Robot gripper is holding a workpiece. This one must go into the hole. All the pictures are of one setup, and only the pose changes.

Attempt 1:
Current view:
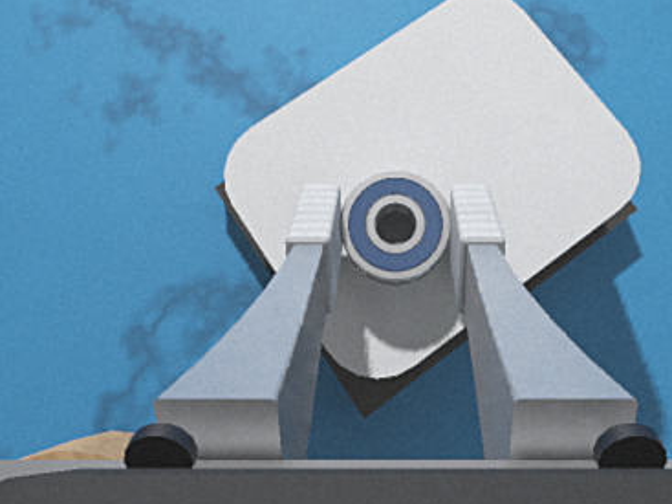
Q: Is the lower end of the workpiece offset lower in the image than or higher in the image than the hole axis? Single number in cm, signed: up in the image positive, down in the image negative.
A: 0.0

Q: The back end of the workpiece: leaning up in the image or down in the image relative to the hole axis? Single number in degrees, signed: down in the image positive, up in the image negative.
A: 0

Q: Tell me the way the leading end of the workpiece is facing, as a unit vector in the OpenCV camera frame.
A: [0.00, 0.27, 0.96]

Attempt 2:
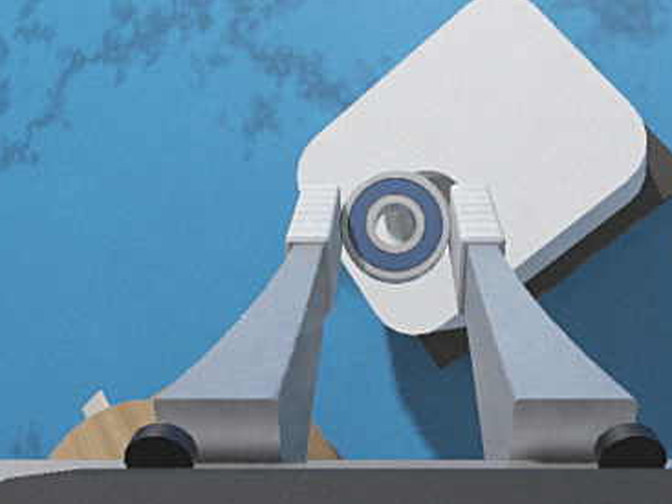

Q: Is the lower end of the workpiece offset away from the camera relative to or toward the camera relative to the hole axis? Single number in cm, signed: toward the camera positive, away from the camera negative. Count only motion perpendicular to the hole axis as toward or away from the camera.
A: 0.3

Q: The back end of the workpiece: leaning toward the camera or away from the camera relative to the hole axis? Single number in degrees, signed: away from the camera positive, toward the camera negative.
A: -19

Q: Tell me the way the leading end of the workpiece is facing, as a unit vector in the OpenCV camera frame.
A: [0.00, 0.27, 0.96]

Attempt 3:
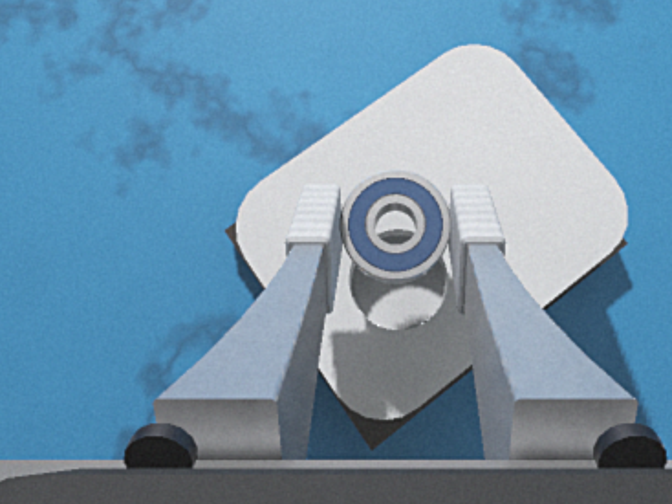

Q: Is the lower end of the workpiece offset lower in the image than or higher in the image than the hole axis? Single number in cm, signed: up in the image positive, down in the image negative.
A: 0.7

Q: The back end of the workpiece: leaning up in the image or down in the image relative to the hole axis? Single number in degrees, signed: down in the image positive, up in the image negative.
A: 0

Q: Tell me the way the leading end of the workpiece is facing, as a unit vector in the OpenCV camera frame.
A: [0.00, 0.27, 0.96]

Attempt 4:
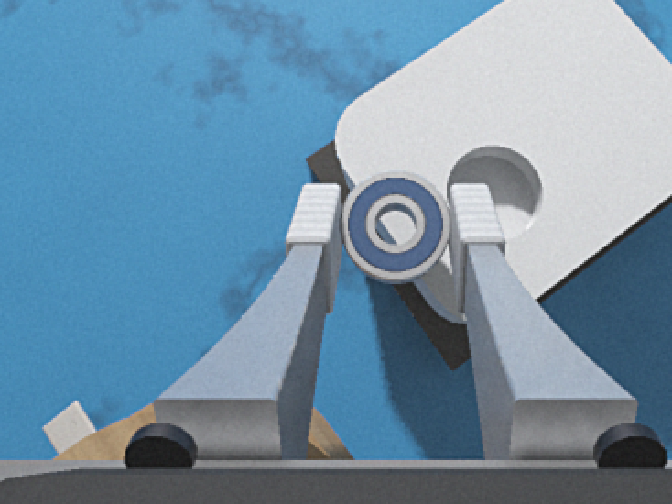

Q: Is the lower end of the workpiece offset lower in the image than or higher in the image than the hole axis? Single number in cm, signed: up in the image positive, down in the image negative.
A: -0.8

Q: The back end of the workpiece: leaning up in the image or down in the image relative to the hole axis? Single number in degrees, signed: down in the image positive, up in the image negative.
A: 0

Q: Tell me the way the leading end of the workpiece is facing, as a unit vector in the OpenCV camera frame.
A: [0.00, 0.27, 0.96]

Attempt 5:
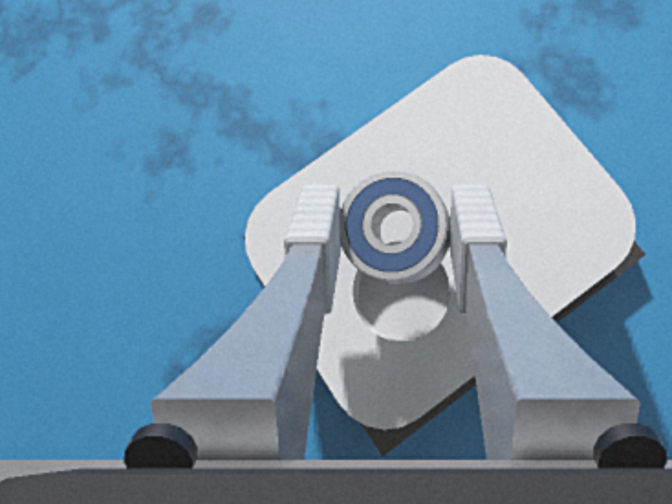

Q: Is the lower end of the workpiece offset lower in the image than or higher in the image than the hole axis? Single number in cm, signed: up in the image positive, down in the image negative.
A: 0.9

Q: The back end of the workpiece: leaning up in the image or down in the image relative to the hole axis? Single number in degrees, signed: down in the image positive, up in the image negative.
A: 0

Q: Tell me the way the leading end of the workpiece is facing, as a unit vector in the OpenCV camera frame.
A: [0.18, 0.26, 0.95]

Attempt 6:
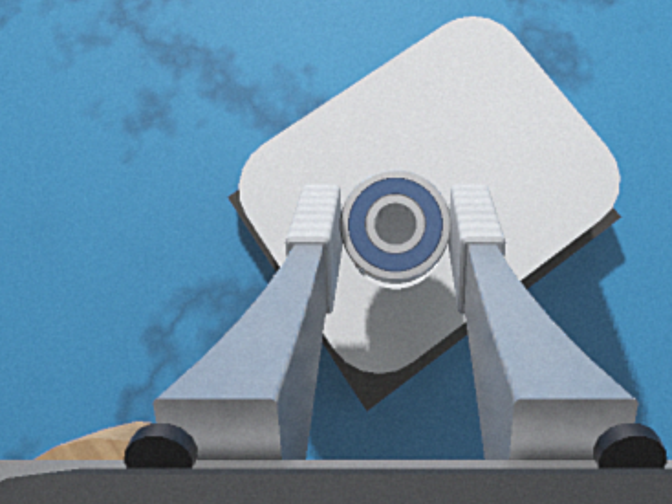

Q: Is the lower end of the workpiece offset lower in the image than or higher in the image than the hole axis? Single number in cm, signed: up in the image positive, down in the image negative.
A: 0.0

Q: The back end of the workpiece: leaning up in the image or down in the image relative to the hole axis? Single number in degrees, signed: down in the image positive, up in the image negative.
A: 0

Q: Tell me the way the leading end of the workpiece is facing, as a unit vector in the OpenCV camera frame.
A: [0.00, 0.27, 0.96]

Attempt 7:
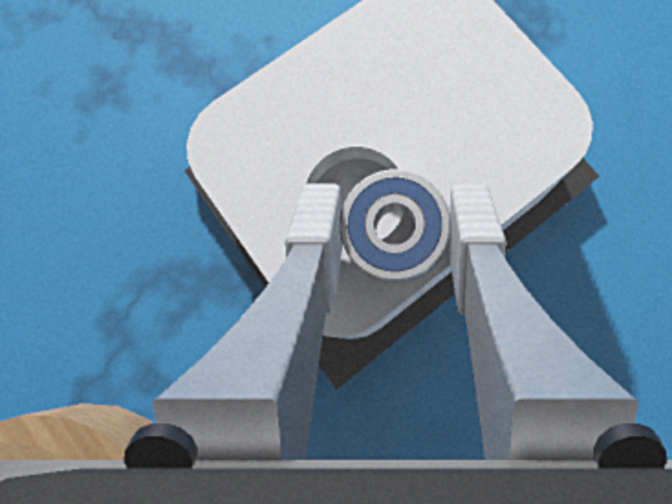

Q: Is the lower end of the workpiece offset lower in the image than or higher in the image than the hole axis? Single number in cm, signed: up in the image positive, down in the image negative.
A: -0.6

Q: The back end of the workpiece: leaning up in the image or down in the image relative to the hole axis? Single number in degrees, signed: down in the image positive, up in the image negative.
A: 1

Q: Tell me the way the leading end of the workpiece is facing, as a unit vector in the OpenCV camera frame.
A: [0.04, 0.28, 0.96]

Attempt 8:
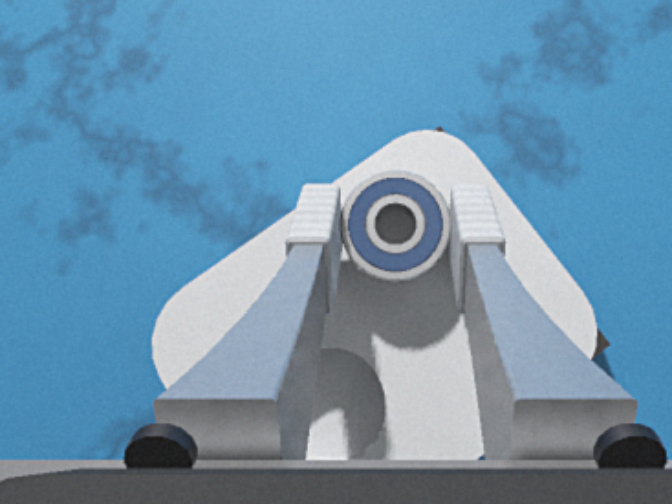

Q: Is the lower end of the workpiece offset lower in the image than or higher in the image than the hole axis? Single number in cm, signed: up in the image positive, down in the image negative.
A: 2.8

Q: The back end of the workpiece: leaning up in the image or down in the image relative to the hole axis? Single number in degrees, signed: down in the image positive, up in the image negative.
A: 0

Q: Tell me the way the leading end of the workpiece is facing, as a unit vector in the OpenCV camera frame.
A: [0.00, 0.27, 0.96]
